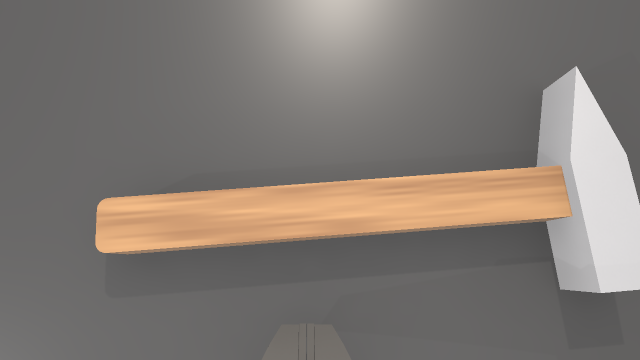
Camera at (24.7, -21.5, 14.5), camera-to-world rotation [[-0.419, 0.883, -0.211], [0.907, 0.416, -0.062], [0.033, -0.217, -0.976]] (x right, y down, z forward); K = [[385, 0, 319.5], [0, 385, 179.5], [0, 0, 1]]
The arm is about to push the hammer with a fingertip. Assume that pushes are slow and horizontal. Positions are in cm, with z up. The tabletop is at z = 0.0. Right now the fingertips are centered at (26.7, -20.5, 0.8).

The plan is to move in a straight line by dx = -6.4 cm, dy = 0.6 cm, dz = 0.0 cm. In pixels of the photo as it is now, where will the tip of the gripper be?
(395, 173)

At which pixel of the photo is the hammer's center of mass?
(556, 199)

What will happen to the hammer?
It slides, and turns clockwise by about 20° (seen from above).
